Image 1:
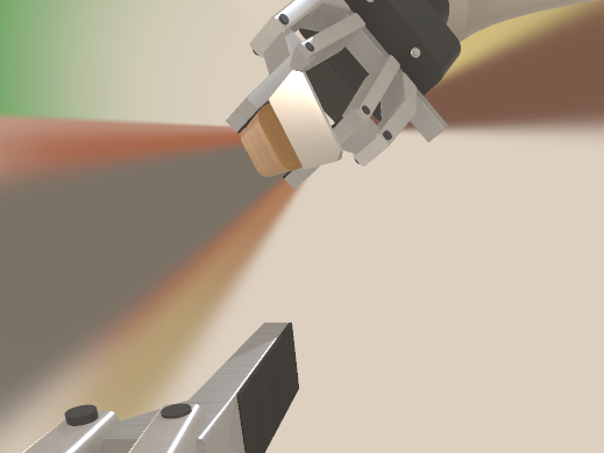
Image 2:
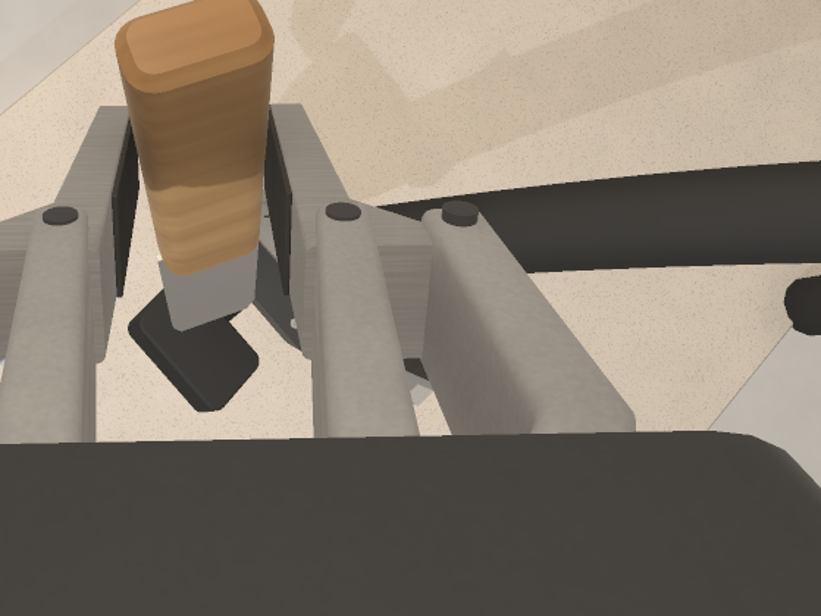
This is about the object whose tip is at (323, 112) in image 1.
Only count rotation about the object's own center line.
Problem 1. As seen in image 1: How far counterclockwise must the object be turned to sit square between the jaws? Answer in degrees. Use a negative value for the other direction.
18.5
